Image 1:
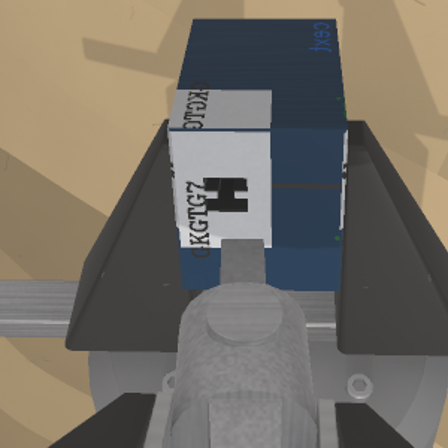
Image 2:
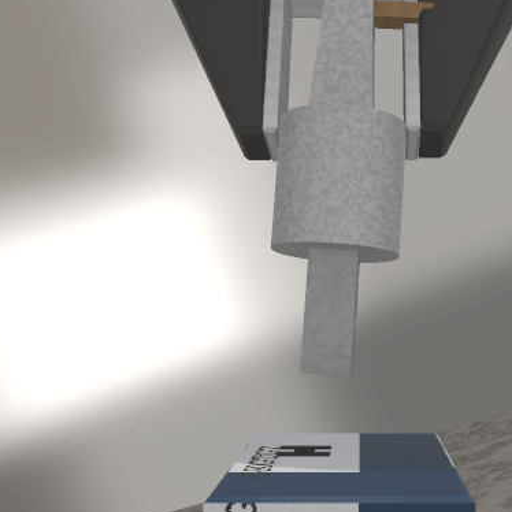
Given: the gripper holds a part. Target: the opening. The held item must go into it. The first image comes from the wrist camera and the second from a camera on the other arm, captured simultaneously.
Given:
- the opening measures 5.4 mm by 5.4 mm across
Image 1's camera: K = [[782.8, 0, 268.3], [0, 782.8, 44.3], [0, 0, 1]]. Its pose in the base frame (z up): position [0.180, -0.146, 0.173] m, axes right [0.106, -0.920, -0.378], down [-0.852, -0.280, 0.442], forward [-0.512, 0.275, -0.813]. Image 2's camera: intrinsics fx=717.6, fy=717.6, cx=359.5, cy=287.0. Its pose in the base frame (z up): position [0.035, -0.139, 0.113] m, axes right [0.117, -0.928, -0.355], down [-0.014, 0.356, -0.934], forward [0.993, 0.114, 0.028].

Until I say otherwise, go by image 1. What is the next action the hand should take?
Swing the part's back end 3 deg to the left and 5 deg away from the viewer, pivoting on its tip. Twist it 2 deg anticlockwise, as seen from its back end. Shift the part 2.7 mm to the left and 1.9 mm toward the viewer. Then push it straight in.
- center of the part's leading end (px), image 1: (242, 254)
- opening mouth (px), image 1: (225, 195)
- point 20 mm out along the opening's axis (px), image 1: (212, 316)
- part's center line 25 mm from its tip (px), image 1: (244, 430)
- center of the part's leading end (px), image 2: (327, 373)
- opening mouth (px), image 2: (304, 450)
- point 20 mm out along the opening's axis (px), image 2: (304, 265)
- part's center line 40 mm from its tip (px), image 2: (351, 9)
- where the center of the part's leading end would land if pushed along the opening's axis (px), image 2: (327, 455)
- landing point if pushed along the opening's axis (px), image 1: (245, 208)
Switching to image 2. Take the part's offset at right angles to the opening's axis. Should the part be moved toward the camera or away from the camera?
away from the camera
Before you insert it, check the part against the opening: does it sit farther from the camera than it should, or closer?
Closer
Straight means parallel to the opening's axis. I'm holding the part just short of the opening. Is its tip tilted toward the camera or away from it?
Toward the camera.
